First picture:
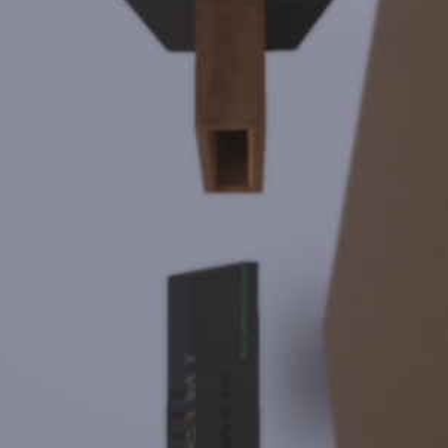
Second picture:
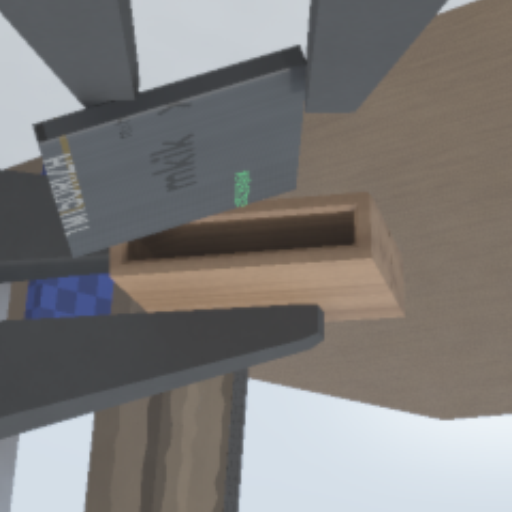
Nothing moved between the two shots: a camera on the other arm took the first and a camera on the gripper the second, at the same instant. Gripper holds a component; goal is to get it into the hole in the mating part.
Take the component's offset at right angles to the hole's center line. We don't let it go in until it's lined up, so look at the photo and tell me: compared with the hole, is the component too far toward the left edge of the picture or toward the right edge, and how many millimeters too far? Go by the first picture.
Toward the left edge, 1.8 mm

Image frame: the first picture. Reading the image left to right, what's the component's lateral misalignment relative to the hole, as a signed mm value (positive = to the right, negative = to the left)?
-1.8 mm

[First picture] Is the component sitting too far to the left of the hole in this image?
Yes

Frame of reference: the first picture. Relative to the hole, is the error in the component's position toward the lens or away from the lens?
Toward the lens

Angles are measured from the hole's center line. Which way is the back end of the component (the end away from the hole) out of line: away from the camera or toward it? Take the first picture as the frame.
Away from the camera
